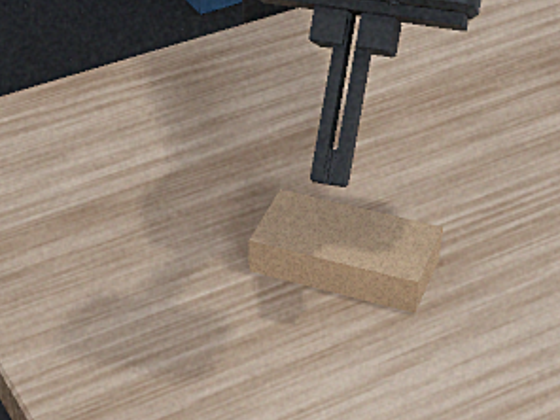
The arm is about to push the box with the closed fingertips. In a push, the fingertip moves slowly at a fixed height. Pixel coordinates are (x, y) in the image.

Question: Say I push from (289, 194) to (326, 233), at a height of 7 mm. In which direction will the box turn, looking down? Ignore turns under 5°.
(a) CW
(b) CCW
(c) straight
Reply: b
